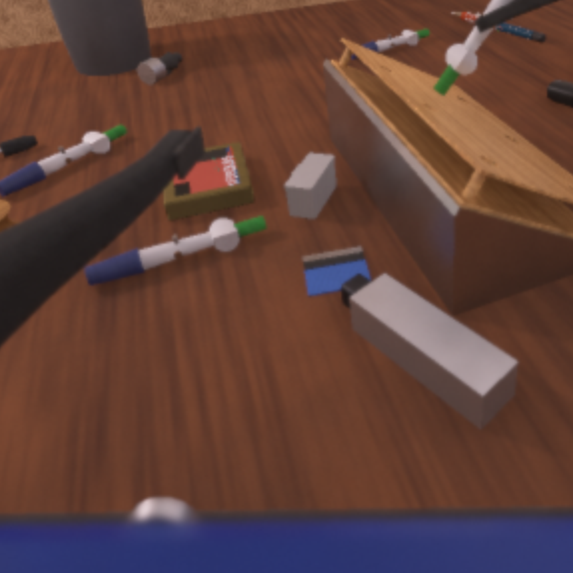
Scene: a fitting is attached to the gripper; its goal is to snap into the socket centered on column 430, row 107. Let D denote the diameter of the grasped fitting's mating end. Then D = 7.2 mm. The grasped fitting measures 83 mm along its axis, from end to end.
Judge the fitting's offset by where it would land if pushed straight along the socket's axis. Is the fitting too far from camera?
Yes
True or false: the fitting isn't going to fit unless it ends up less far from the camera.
True
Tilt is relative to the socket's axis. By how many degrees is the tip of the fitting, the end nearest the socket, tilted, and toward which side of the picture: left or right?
7.3° to the left
